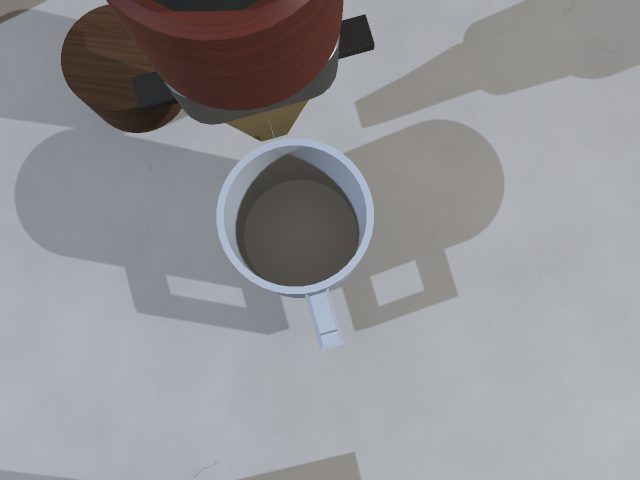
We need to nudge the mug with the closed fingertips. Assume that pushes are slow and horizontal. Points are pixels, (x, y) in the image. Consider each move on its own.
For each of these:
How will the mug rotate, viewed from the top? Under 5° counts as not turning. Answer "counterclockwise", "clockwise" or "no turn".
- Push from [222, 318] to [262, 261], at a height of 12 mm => clockwise
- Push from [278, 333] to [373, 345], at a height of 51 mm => counterclockwise
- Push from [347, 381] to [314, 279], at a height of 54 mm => no turn
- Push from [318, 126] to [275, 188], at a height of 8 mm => counterclockwise
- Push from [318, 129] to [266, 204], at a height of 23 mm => counterclockwise
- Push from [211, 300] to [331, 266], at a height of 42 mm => counterclockwise
